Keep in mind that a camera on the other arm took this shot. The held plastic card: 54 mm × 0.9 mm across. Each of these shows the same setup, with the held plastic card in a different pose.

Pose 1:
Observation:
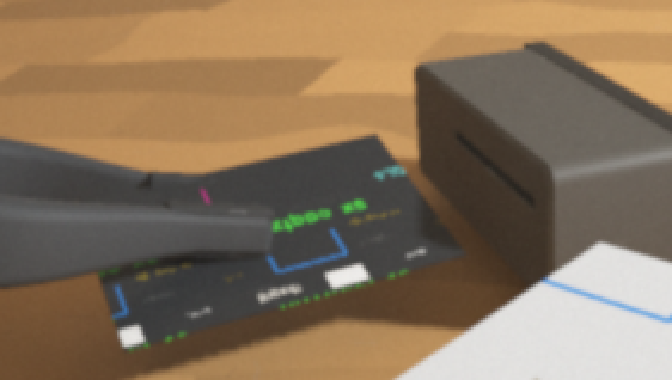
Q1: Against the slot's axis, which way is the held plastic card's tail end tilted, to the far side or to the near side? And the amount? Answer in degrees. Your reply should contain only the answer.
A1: 6.6° to the near side
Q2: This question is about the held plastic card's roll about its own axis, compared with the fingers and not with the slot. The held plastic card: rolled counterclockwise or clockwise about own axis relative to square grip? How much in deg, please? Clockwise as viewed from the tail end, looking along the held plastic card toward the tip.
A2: 23.1° clockwise
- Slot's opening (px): (490, 167)
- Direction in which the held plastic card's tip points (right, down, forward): [0.84, -0.23, 0.50]
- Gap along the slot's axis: 21 mm

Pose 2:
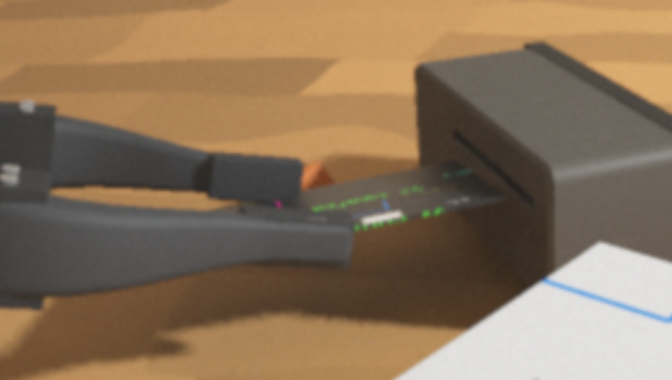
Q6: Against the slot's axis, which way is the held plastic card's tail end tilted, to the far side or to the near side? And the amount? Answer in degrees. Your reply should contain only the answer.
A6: 6.7° to the far side
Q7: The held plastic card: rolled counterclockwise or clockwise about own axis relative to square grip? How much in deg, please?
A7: 5.6° counterclockwise
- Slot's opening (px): (490, 167)
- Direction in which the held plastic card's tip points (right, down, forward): [0.94, -0.20, 0.29]
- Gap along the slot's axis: 4 mm

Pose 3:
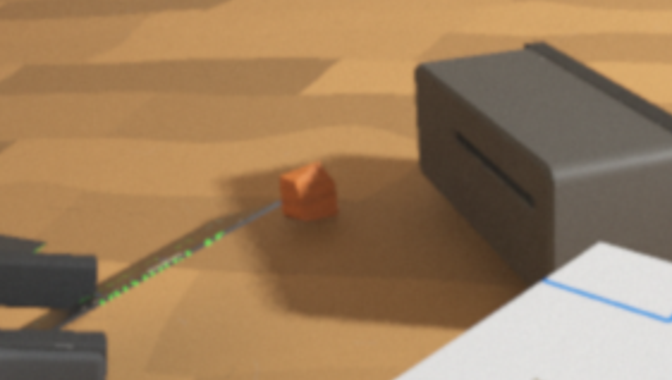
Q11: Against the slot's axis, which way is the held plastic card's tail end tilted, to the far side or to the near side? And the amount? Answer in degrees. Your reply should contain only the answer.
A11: 14.0° to the near side
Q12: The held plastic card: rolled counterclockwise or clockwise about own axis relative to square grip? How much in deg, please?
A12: 21.3° counterclockwise
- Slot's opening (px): (490, 167)
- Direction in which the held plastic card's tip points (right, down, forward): [0.69, -0.45, 0.57]
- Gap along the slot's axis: 67 mm
